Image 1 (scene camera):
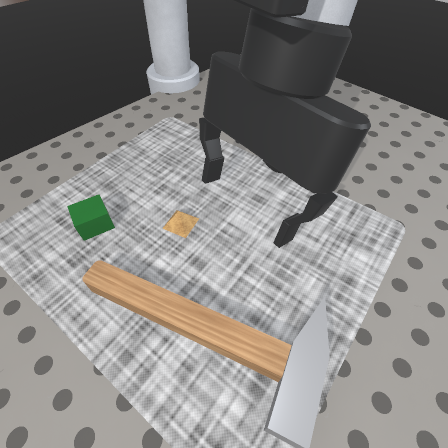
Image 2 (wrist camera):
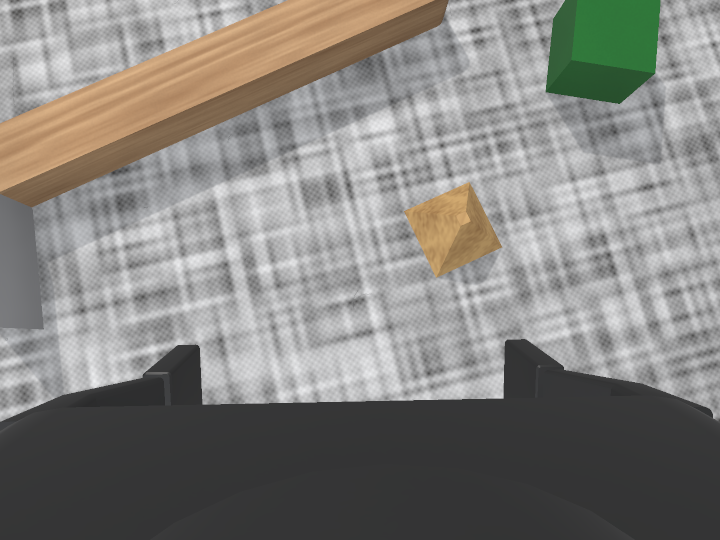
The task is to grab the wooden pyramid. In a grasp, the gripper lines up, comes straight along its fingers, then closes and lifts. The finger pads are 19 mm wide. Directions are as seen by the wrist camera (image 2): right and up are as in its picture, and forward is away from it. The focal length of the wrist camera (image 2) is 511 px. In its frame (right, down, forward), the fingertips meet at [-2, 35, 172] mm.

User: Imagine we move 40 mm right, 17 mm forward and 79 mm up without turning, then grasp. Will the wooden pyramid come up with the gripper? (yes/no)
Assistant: no
